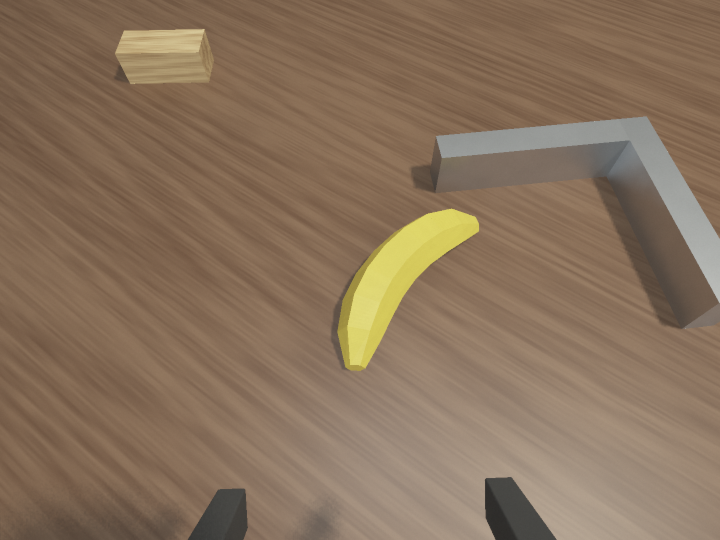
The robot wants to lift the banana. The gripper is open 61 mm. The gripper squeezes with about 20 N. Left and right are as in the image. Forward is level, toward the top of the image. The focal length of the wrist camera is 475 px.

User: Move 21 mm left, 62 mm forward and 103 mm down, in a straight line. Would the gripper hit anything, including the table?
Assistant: No

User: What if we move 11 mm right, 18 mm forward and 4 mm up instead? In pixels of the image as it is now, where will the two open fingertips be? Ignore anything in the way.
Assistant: [291, 431] and [518, 422]

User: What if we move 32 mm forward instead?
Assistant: [259, 385] and [470, 377]
